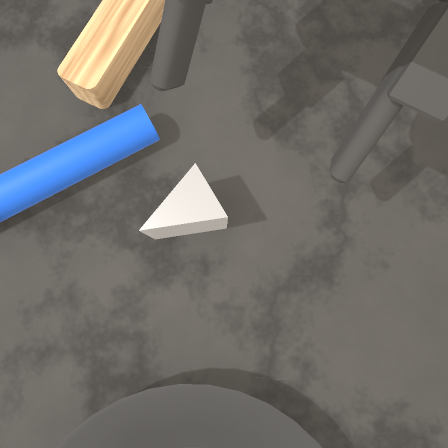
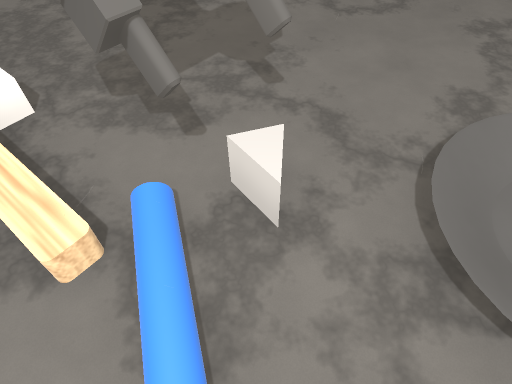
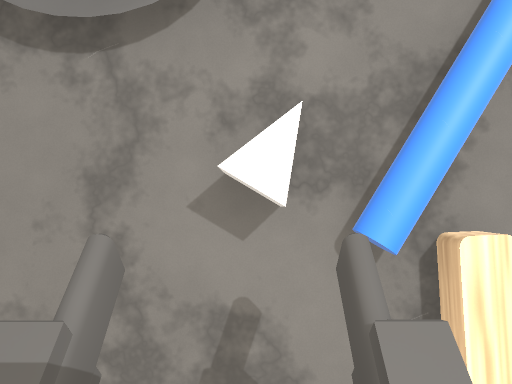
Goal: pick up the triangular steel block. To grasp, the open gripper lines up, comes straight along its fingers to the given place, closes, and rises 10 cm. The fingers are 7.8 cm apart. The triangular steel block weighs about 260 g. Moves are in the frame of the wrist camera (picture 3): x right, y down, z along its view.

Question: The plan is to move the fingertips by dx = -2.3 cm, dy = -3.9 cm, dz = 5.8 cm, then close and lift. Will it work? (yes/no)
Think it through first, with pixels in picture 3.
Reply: Open fingertips: (117, 158) and (269, 158)
Their height above the table: 1.9 cm
Way in: a finger hits the triangular steel block at (285, 206).
Answer: no

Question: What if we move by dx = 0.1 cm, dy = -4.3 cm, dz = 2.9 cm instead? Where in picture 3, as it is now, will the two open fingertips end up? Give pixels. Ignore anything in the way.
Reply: (147, 142) and (326, 141)

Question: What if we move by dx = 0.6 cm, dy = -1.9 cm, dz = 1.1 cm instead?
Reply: (145, 198) and (346, 198)
